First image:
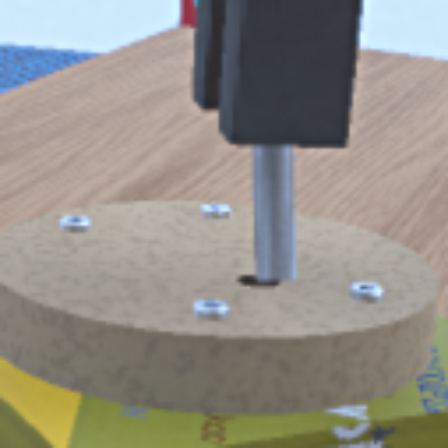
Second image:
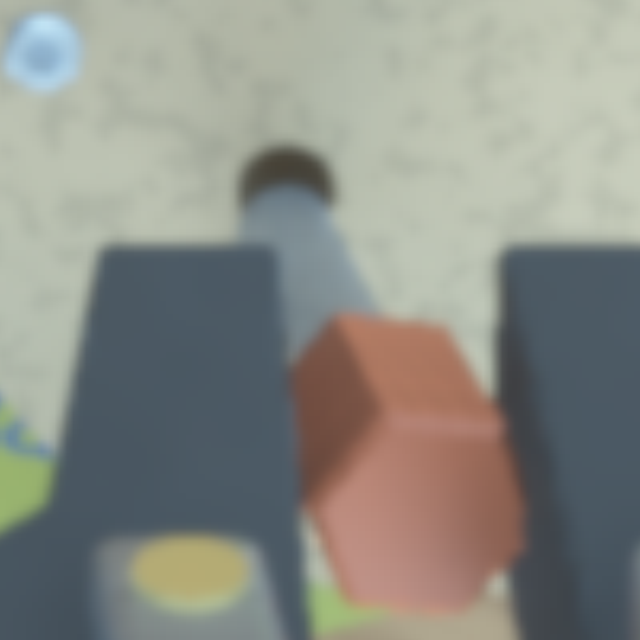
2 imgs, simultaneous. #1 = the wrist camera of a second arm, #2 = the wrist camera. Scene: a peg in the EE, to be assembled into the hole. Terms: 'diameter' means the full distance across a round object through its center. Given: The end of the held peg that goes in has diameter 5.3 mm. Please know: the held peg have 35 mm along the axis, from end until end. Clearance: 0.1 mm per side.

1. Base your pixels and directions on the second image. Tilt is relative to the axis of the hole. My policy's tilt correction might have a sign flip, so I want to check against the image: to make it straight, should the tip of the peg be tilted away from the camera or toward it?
The tip should be tilted toward the camera.

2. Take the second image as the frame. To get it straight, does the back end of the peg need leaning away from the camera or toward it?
Away from the camera
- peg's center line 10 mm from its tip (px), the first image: [274, 201]
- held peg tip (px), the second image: [284, 231]
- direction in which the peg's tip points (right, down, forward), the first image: [0.04, 0.93, 0.37]
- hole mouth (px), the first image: [258, 281]
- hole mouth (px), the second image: [286, 190]
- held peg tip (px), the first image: [276, 277]
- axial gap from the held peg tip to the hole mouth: 1 mm
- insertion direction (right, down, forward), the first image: [-0.06, 0.87, 0.49]
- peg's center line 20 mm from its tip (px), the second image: [360, 384]
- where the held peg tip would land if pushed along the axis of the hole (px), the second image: [284, 226]

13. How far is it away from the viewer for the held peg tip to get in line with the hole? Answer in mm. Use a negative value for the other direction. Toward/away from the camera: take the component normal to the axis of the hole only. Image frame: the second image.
-2
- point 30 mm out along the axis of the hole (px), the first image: [276, 53]

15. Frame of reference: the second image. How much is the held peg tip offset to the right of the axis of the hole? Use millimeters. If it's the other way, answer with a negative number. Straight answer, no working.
0
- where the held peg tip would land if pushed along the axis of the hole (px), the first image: [275, 281]
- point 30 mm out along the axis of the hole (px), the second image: [314, 473]
